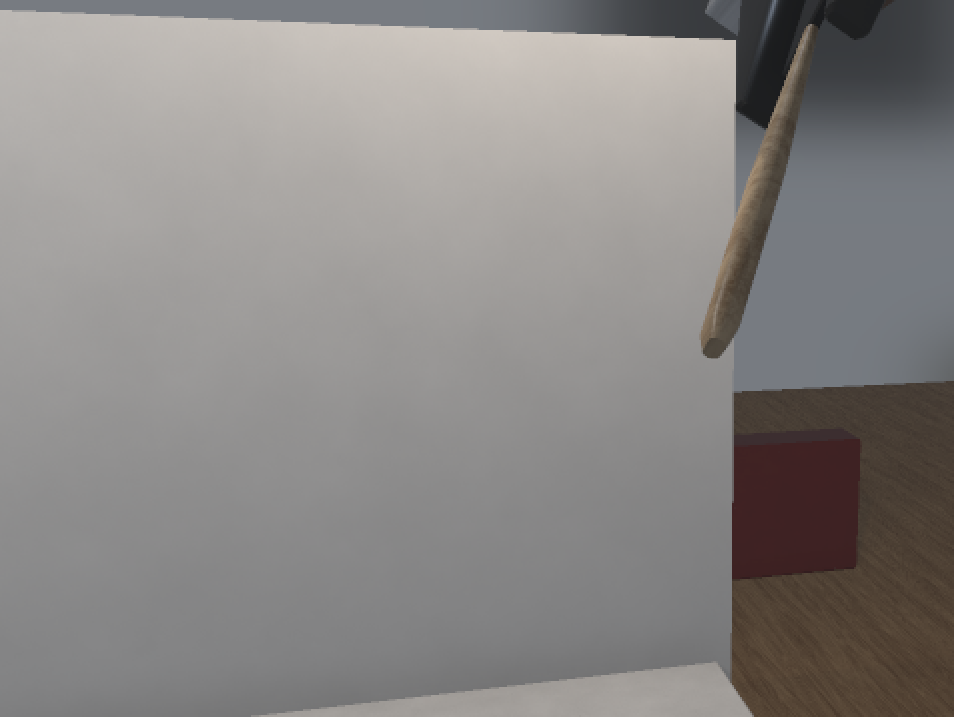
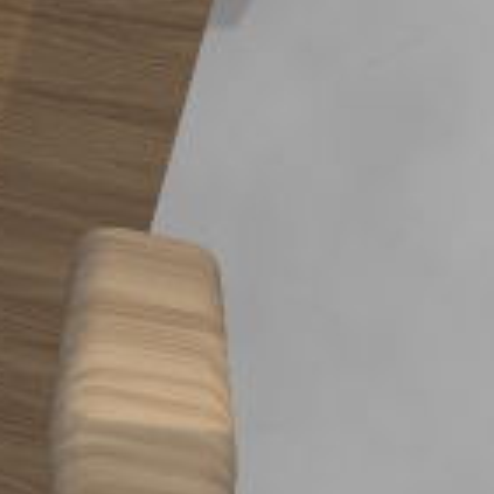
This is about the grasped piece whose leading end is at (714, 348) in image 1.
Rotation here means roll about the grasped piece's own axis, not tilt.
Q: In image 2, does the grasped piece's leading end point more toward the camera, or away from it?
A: Away

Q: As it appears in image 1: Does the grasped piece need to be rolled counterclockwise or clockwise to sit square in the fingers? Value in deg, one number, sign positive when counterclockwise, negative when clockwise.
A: -13
